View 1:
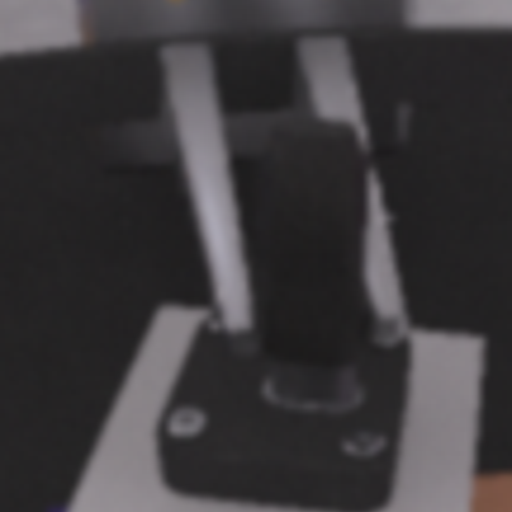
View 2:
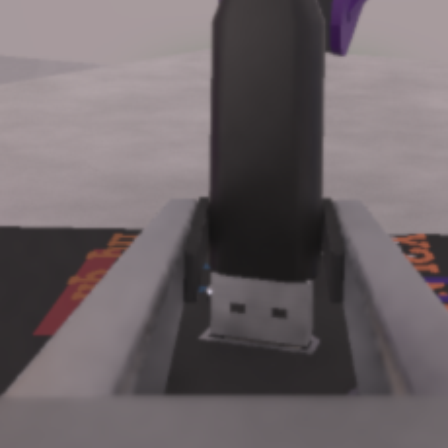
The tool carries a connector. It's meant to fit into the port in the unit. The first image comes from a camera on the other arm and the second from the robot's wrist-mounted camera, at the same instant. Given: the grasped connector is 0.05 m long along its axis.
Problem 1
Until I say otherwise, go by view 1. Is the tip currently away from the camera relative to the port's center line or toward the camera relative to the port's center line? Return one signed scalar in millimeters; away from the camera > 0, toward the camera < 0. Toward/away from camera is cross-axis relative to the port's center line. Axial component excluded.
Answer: 0
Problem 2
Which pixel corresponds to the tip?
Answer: (312, 394)
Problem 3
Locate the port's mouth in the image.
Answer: (312, 395)
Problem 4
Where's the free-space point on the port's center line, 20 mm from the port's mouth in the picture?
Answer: (313, 297)
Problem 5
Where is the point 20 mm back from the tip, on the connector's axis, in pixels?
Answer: (312, 297)
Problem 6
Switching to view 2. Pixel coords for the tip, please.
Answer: (263, 335)
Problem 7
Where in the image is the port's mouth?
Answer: (262, 336)
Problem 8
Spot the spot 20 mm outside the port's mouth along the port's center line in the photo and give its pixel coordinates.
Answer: (264, 194)
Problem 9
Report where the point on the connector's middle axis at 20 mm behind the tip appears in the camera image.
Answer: (265, 192)
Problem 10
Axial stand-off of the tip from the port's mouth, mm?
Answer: 0 mm
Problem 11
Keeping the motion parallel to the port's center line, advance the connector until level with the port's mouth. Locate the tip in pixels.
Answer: (263, 336)
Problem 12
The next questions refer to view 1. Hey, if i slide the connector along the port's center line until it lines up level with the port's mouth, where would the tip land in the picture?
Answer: (312, 395)
